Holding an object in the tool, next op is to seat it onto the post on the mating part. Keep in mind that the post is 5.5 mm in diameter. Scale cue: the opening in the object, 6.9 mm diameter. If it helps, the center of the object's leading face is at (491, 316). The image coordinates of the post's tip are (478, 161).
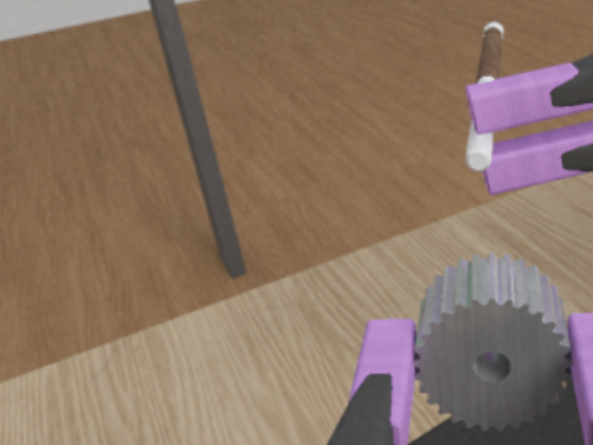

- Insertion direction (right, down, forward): [0.05, -0.34, 0.94]
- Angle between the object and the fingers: 2°
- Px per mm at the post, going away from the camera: 4.3
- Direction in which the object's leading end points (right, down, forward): [0.01, -0.36, 0.93]
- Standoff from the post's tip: 17.7 mm
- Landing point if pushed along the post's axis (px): (493, 273)
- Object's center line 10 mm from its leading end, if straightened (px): (490, 345)
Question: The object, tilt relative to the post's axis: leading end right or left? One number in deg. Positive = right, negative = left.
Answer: -2
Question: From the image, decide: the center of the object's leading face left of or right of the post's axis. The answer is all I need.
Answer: Right
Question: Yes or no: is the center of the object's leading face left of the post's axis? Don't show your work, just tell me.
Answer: No
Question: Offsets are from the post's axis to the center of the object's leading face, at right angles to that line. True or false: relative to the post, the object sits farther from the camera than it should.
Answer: True
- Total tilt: 2°
